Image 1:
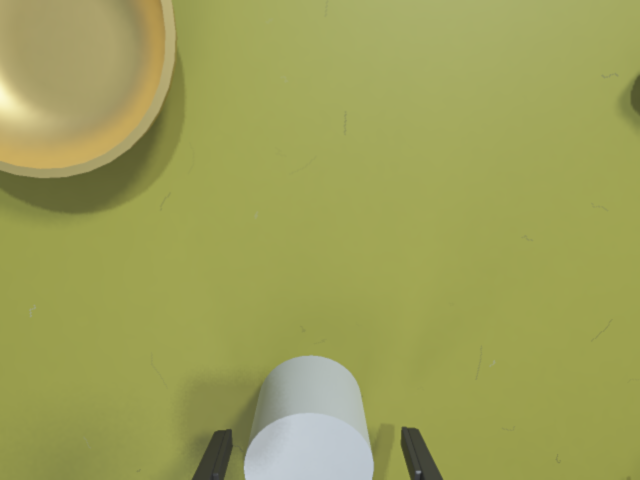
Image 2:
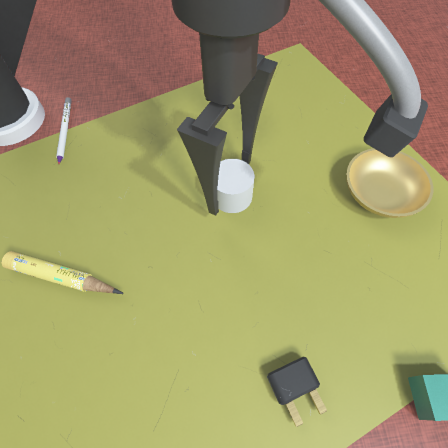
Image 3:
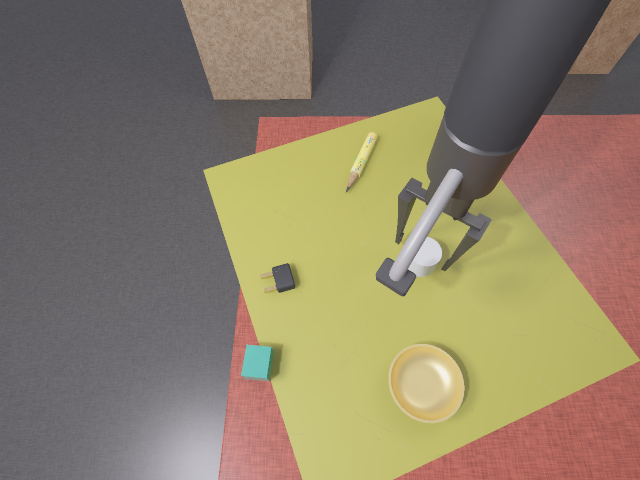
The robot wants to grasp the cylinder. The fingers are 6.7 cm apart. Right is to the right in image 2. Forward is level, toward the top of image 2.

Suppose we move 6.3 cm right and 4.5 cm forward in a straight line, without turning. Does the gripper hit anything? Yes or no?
Yes
